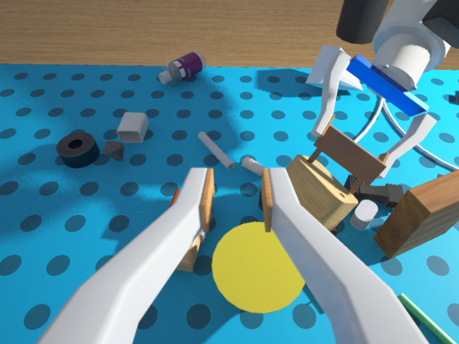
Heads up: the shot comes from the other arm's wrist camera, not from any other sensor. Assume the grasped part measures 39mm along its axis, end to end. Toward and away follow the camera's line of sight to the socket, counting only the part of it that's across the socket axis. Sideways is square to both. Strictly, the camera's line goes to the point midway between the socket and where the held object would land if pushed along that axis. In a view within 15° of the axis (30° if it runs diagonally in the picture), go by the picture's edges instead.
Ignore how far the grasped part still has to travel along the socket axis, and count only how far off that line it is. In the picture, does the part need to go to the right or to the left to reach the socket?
It needs to go to the left.
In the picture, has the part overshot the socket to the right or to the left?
It has overshot to the right.
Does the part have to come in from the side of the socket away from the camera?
Yes
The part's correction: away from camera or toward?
Toward the camera.
